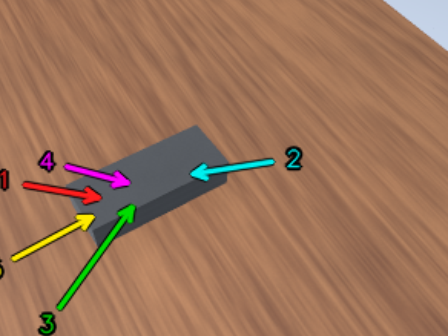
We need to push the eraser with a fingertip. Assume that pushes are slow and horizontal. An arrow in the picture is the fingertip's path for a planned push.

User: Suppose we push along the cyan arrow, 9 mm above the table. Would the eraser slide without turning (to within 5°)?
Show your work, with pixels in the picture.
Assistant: The push goes from (272, 161) to (193, 173).
In the picture, it goes mostly left.
The center of mass is at (149, 183).
The push's line passes through the center of mass.
Pushing left, through the center of mass, slides it with almost no turn.
Answer: Yes.
